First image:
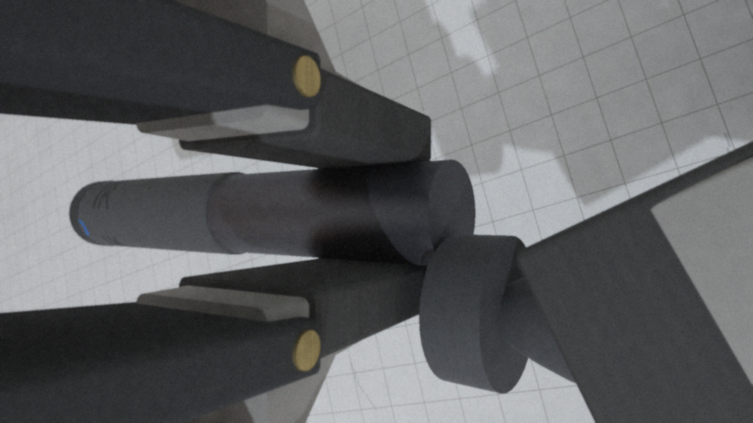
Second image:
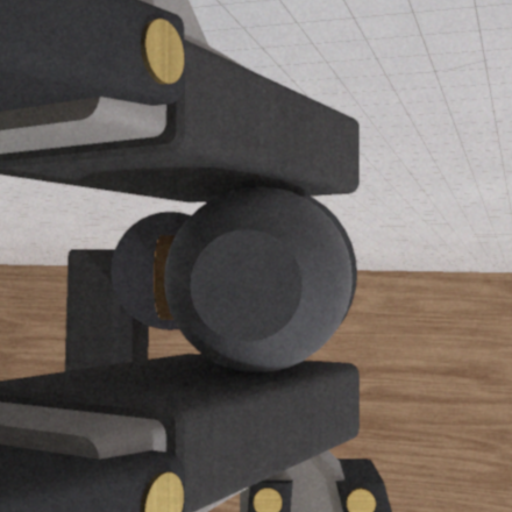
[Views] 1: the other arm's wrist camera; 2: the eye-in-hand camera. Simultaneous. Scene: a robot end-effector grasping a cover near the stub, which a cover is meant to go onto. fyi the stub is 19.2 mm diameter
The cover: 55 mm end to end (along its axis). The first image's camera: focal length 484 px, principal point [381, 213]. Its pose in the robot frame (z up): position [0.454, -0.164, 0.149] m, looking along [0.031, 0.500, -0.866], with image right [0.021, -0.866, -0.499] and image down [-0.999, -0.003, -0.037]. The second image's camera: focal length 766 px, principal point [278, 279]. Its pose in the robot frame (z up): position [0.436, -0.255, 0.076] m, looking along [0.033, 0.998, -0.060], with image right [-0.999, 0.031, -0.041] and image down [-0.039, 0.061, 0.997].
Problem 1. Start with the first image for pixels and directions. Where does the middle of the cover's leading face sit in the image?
[455, 306]
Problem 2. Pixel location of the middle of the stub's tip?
[453, 213]
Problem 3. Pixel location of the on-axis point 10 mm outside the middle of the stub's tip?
[508, 213]
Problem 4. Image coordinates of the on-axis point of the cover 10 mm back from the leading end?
[509, 312]
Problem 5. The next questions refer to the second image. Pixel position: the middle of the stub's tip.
[170, 270]
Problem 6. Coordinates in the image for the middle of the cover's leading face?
[272, 272]
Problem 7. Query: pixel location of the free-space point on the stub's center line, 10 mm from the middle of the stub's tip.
[158, 271]
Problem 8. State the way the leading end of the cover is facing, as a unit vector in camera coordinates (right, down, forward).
[0.03, -0.03, 1.00]
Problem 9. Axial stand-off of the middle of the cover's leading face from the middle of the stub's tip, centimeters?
0.03 cm
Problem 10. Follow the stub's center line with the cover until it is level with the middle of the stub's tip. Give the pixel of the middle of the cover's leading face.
[272, 272]
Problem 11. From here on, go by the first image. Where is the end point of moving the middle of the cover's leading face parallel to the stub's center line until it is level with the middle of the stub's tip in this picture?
[453, 305]
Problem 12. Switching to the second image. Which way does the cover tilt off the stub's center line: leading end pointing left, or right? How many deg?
0°
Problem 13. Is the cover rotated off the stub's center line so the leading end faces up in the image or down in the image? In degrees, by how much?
up, 1°
